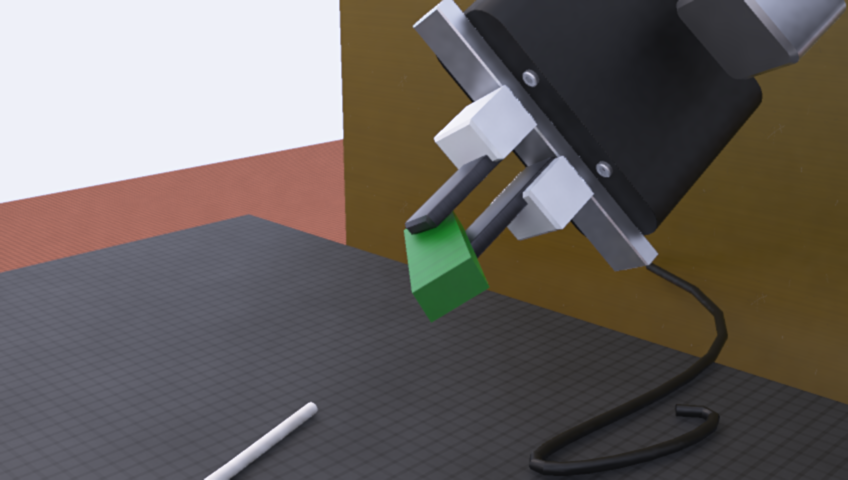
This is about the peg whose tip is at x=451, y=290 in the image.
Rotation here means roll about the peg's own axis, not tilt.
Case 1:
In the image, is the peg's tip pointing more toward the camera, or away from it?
Toward
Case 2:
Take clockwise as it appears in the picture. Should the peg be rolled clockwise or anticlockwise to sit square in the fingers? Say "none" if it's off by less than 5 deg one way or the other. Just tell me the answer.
Anticlockwise
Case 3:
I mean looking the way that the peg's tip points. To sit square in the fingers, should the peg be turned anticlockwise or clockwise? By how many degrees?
9 deg clockwise
